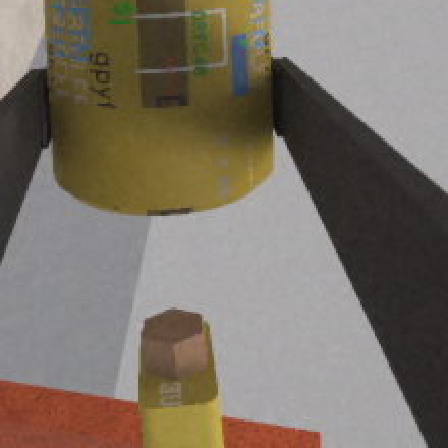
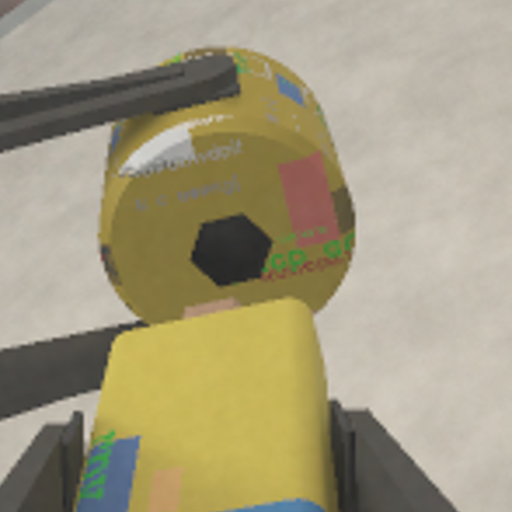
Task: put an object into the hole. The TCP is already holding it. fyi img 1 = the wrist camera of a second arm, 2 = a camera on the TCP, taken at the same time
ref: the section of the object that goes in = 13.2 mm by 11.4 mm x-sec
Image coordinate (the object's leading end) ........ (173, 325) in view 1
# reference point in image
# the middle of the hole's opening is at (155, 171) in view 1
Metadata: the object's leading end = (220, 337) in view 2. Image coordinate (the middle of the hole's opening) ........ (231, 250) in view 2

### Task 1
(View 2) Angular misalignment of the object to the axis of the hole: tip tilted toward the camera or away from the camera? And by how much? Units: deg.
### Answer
2 deg away
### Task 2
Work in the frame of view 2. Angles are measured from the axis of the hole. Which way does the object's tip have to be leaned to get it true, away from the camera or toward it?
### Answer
Toward
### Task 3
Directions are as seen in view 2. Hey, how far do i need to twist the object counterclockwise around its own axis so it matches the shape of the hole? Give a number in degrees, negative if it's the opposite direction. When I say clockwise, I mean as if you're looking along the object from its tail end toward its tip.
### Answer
0
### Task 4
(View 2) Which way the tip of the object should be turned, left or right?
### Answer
It should be turned to the left.
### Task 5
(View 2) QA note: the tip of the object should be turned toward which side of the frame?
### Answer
Left
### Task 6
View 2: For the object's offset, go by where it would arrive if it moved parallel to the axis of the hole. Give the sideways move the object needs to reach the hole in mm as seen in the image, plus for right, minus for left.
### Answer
+2.7 mm
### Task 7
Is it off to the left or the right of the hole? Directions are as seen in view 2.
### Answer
left
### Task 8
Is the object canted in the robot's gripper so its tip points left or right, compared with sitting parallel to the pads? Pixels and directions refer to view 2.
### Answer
right
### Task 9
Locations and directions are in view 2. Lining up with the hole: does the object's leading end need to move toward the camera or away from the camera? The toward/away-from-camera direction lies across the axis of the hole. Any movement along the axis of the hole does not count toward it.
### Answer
away
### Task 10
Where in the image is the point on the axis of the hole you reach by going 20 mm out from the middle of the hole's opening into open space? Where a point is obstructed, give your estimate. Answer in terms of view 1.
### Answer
(160, 274)
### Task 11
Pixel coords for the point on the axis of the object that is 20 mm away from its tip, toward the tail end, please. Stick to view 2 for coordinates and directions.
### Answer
(214, 417)
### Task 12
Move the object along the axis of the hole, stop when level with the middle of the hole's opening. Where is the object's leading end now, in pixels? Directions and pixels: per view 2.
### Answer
(213, 243)
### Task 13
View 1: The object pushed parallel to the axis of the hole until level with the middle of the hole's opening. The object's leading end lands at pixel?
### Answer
(166, 176)
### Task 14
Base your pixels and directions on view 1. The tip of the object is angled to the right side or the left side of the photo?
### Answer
It is angled to the left side.
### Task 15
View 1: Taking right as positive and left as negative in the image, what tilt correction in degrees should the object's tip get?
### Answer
3°
